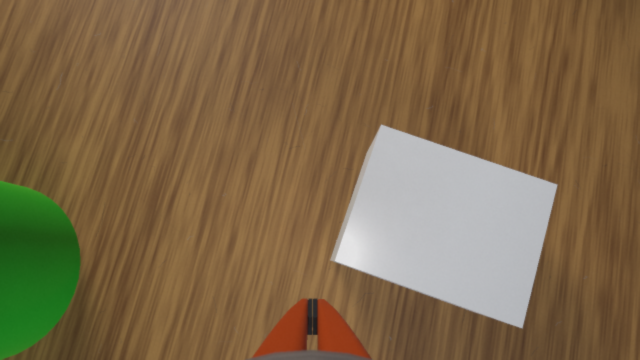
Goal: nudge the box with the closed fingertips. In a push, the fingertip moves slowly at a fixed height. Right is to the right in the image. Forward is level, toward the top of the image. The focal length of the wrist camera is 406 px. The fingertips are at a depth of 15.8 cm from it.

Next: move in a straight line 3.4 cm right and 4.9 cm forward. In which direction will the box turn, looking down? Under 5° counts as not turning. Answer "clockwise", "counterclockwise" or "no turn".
clockwise
